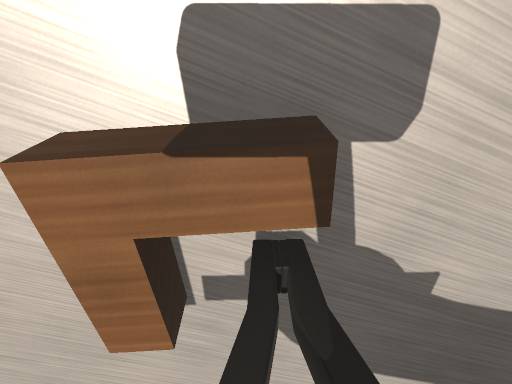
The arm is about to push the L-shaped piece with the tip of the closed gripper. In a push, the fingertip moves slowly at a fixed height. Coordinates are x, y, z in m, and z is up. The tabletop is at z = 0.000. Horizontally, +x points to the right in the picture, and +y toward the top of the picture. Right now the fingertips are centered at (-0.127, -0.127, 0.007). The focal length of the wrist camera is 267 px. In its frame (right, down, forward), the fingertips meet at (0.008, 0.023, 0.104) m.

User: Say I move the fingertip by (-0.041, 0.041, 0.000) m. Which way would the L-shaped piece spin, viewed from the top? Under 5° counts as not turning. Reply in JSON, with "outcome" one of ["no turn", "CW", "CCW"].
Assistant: {"outcome": "CCW"}
